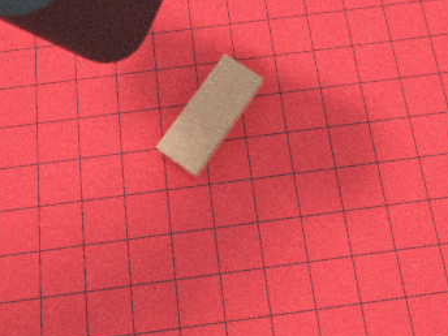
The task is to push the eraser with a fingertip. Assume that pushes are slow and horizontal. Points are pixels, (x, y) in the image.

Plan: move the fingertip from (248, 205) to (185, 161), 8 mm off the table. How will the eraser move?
It slides, and turns clockwise by about 25° (seen from above).
